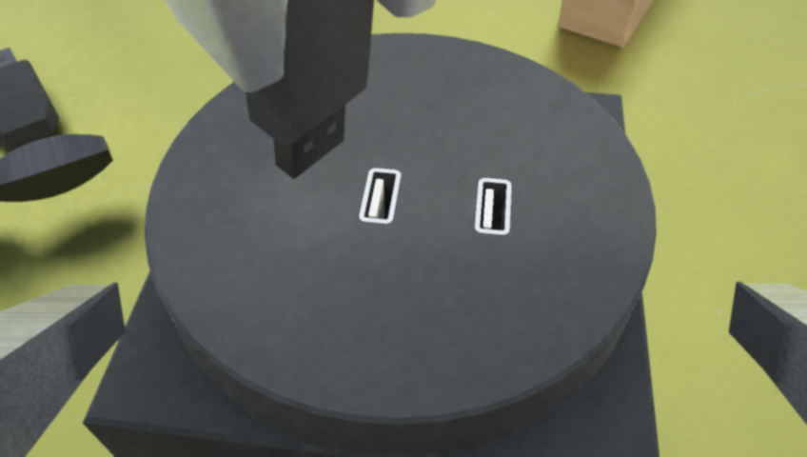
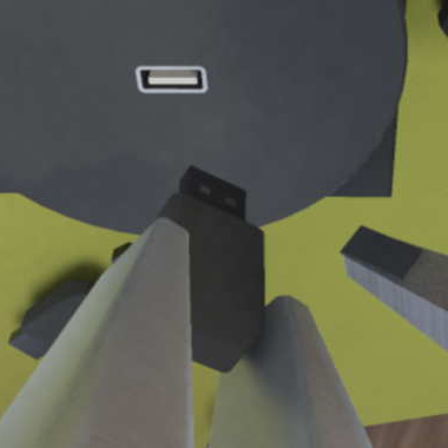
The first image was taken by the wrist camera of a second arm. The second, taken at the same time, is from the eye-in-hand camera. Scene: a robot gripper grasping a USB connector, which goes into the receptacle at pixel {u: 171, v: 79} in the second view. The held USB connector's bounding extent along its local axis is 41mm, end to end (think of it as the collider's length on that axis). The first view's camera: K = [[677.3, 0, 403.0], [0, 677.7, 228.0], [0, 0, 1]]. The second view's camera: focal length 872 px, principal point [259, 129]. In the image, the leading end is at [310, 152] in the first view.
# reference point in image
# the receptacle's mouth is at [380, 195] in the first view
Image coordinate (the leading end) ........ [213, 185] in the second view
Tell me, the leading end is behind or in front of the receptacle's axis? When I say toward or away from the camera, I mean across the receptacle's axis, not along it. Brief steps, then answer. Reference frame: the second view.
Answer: The second view: leading end at [213, 185], receptacle at [171, 79]
The first view: leading end at [310, 152], receptacle at [380, 195]
Let g be the gap along the axis, d the offset away from the second view's camera, and s the offset to the right in the second view
s ≈ 11.5 mm
In the second view it looks 17.6 mm out along the axis: 0.62 g + 0.79 d - 0.04 s = 17.6
In the first view it looks -11.3 mm across the axis (right is positive): -0.91 d - 0.41 s = -11.3
Solving: g = 19.9 mm, d = 7.2 mm
Final answer: Behind
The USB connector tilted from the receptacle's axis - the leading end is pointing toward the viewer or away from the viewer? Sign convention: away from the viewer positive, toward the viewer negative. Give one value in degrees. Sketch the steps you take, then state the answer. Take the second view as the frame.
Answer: Leading end at [213, 185]
30 mm back along its center line: [204, 298]
If it were straight, that would be at [194, 314]
The difference has a component of 15.7 px toward the viewer
At about 3.92 px/mm, that's 15.7 / 3.92 = 4.0 mm
Its rear end leans asin(4.0 / 30) = 8° that way, so its leading end points away from the viewer
Final answer: 8
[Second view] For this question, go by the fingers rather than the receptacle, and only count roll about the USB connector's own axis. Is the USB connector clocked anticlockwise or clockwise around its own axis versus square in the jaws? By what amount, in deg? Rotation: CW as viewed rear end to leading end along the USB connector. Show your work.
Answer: Across its leading end, its midline runs from [184, 172] to [241, 198]
Square in the fingers, that would run from [187, 168] to [238, 201]
So it's rolled about 10° anticlockwise
Final answer: Anticlockwise, 10°
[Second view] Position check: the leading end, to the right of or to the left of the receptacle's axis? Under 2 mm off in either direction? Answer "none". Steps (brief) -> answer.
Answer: Leading end at [213, 185], receptacle at [171, 79]
Gap along the axis ≈ 20.1 mm
Pushed straight in, it lands at [223, 117]
Its miss has a component of 57.2 px to the right
Scale that way ≈ 4.96 px/mm
Offset = 57.2 / 4.96 = 11.5 mm
Final answer: Right
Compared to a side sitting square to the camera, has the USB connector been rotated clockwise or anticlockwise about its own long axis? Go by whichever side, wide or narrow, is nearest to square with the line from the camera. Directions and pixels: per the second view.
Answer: Clockwise
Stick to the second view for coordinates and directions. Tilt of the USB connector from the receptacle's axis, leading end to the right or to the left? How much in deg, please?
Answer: Left, 2°
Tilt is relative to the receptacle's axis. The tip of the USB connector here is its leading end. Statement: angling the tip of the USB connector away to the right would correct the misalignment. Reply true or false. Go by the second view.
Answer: true
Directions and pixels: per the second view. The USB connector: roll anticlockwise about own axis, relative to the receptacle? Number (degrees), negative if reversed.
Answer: -33
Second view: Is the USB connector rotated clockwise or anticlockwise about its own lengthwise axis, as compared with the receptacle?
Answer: Clockwise
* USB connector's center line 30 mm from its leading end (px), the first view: [308, 4]
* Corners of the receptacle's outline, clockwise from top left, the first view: [373, 171], [396, 173], [388, 220], [363, 217]
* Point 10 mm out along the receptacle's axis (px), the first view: [378, 159]
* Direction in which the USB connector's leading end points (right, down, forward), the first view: [-0.11, 0.55, 0.83]
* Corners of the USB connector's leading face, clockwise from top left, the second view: [190, 163], [246, 189], [235, 206], [179, 180]
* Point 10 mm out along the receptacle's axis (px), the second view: [164, 111]
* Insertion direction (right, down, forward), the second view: [0.06, -0.65, 0.76]
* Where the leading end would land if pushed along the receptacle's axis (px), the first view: [322, 227]
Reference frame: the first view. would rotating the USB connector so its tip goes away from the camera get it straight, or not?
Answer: no
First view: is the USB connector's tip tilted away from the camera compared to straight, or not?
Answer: yes
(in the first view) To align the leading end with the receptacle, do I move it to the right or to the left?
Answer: Right
